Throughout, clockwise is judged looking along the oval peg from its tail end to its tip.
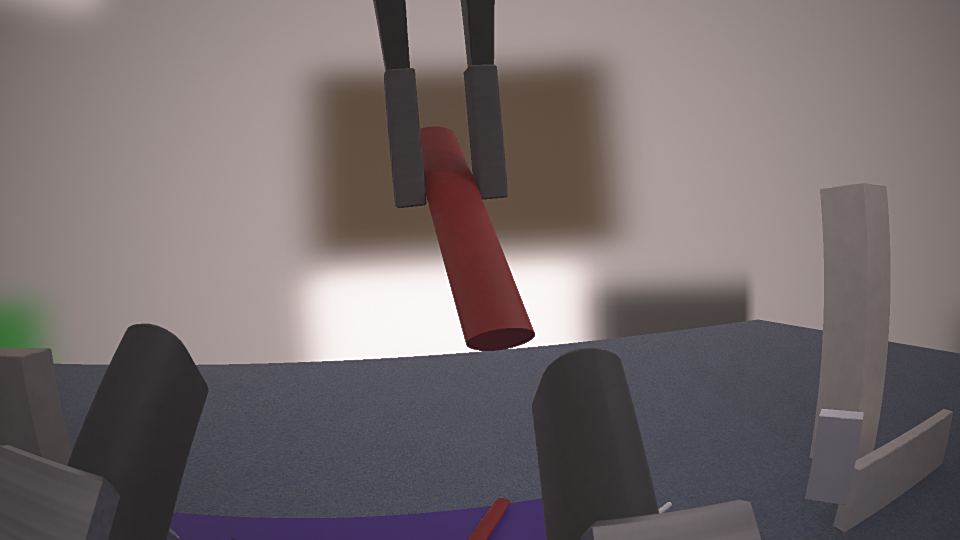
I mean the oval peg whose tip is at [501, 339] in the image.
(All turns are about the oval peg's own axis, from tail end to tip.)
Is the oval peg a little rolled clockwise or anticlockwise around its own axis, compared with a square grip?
Anticlockwise

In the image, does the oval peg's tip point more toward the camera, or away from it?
Toward

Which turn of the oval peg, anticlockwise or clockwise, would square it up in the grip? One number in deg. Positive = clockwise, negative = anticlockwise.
+6
